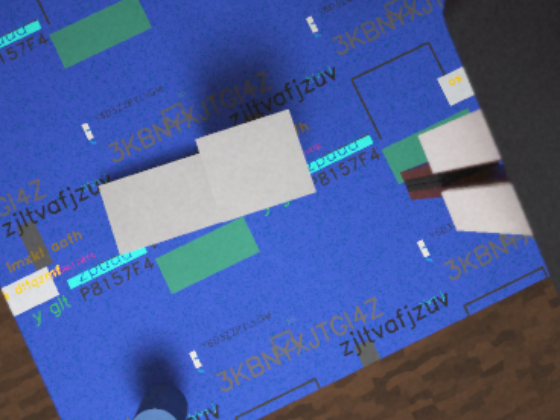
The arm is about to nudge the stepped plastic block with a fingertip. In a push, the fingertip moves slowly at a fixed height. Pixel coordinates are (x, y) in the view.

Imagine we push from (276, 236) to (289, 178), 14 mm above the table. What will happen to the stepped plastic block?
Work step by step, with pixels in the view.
In the view, it goes mostly up.
The center of mass is at (236, 176).
The push's line passes right of the center of mass.
Pushing up, right of the center of mass, turns it counterclockwise.
Answer: It slides, and turns counterclockwise by about 25° (seen from above).
